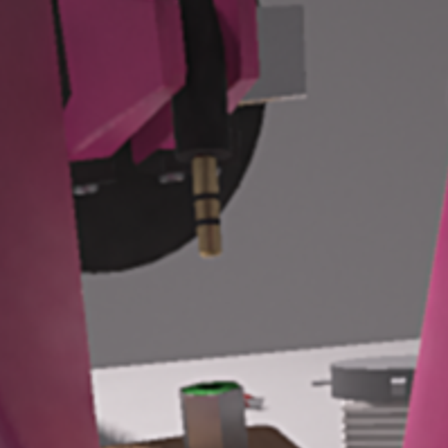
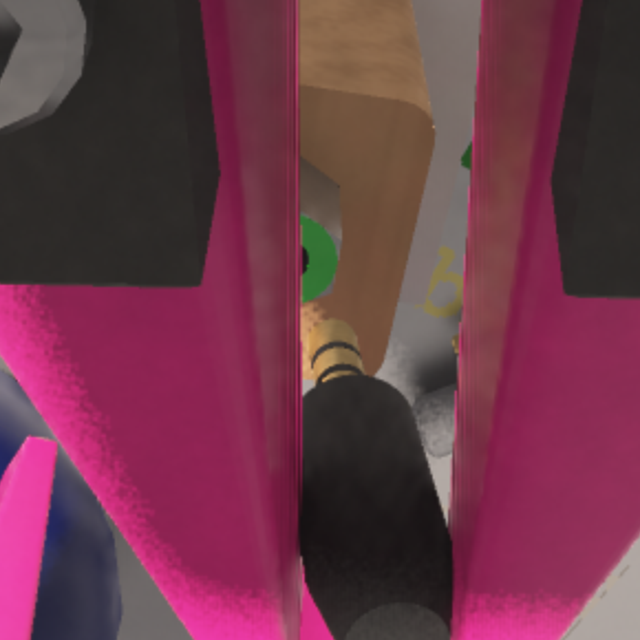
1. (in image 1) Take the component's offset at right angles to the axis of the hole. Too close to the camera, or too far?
Too far.
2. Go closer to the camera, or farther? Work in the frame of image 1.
Closer.
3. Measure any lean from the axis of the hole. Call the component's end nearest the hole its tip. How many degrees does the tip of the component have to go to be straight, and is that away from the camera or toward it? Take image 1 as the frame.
9°, away from the camera
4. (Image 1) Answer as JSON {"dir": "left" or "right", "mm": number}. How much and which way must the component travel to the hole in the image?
{"dir": "left", "mm": 1.8}
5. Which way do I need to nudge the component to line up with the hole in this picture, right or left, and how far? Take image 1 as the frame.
Left, 1.8 mm
